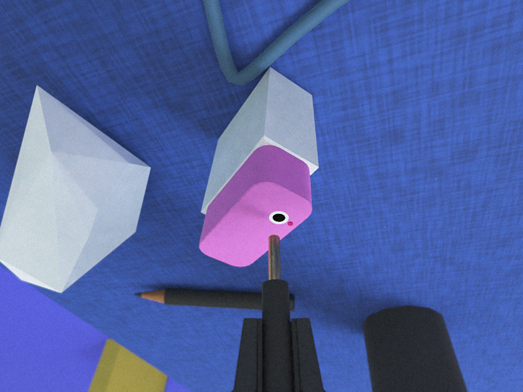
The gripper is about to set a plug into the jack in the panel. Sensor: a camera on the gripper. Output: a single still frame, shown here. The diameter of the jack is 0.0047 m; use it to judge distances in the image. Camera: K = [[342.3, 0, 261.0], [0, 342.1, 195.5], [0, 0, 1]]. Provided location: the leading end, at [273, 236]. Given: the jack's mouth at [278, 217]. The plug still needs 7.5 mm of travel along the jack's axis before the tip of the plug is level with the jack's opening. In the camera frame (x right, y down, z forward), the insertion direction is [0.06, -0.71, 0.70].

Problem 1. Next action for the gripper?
Tilt the plug's tail end 3° to the left and 5° toward the viewer, pivoting on its leading end. Move the plug 0.0015 m to the right and 0.0015 m toward the viewer. Then push it straight in.
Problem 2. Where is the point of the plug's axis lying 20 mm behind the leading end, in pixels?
[275, 291]
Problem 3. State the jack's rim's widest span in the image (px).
13
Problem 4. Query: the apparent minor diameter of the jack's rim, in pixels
9
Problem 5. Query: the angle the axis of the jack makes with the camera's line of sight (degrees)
49
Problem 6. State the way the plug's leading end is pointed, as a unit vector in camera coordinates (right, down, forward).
[0.00, -0.77, 0.64]
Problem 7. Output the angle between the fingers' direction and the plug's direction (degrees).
0
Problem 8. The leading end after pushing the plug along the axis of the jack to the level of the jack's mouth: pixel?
[274, 220]
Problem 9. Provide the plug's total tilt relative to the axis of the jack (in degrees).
6
